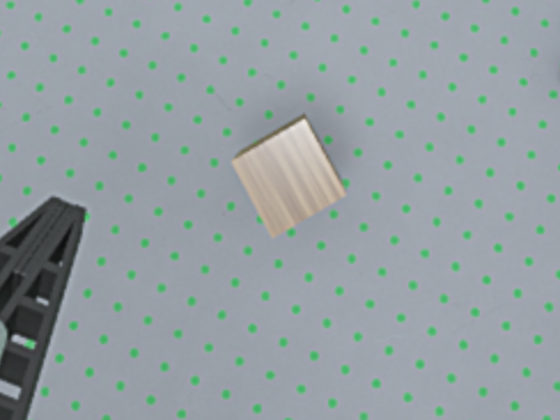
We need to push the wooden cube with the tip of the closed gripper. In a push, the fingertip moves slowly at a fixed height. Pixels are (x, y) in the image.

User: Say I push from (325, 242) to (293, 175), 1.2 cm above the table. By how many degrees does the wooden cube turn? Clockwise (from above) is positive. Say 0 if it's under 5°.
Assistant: 0
